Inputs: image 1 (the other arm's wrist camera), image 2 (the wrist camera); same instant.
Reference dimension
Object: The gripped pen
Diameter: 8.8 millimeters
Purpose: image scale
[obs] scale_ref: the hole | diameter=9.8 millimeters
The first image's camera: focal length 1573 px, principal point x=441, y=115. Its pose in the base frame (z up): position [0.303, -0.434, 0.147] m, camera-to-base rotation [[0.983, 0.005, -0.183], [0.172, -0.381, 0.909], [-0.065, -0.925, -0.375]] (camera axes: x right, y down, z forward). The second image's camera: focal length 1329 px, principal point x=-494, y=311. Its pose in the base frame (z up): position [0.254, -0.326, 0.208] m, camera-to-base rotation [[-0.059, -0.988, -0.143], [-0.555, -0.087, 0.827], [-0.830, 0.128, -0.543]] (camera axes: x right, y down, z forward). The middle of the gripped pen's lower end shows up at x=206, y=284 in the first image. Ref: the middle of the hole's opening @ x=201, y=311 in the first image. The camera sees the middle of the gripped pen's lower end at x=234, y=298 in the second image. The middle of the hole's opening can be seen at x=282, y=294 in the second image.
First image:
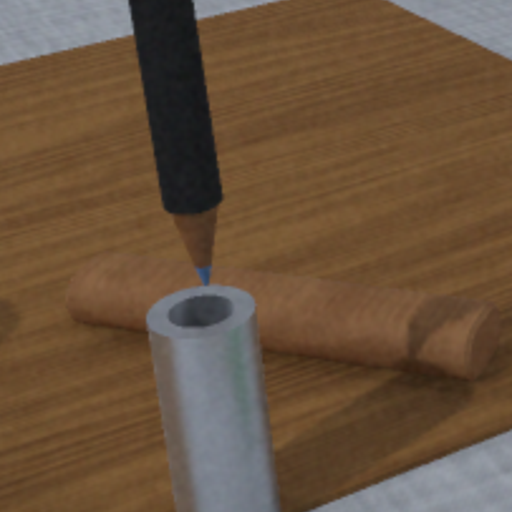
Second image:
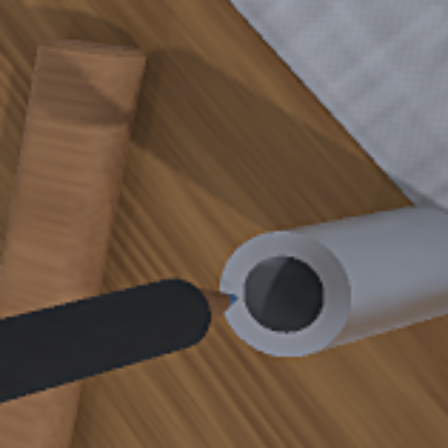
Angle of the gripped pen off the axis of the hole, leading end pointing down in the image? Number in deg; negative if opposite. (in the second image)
-1
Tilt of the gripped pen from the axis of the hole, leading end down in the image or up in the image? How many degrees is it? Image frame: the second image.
1° up
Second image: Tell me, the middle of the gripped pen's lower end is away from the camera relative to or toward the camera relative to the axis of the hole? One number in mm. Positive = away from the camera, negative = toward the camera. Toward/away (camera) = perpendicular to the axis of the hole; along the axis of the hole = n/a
5.1
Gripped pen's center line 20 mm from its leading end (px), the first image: x=186, y=162
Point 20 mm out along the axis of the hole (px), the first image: x=183, y=188
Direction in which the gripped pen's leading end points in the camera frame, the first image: [0.08, 0.92, 0.38]
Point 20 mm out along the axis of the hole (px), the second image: x=195, y=315
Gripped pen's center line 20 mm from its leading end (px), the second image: x=146, y=321
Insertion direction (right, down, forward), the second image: [0.83, -0.13, 0.54]
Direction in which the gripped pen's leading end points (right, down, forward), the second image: [0.83, -0.15, 0.54]
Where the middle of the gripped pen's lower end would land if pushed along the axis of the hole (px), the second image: x=241, y=296
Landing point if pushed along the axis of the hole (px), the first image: x=207, y=294
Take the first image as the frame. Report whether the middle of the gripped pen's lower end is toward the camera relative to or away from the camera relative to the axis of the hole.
Away
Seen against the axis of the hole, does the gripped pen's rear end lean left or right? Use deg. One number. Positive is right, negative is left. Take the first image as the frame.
-1
